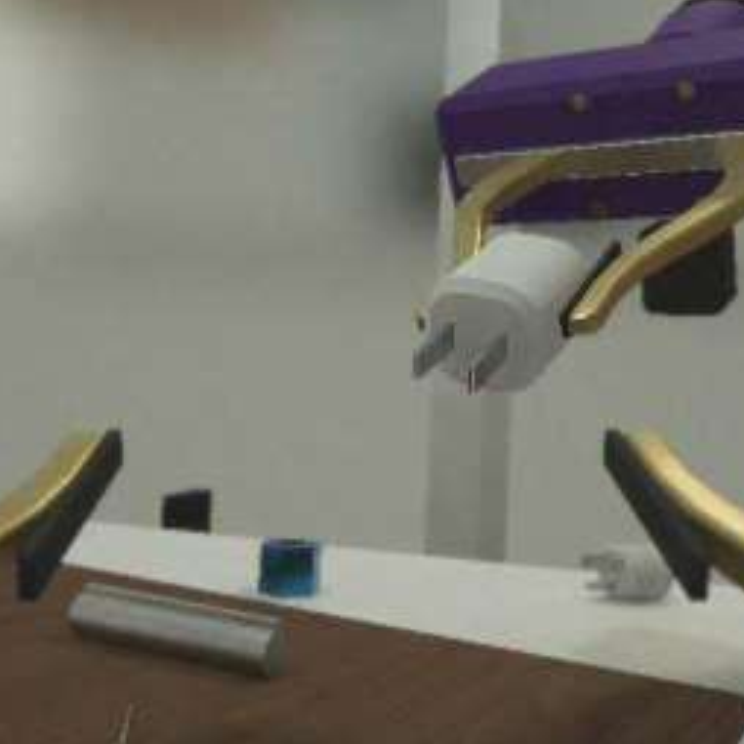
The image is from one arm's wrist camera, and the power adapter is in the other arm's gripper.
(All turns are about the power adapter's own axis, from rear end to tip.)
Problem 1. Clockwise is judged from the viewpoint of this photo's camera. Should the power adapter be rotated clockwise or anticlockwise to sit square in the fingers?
anticlockwise
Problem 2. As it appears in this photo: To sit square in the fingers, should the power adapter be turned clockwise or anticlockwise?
anticlockwise
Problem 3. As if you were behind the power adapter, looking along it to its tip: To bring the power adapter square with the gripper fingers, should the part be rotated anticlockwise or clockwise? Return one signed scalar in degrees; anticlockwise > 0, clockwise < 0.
-11
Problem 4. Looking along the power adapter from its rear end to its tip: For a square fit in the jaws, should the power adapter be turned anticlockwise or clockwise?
clockwise
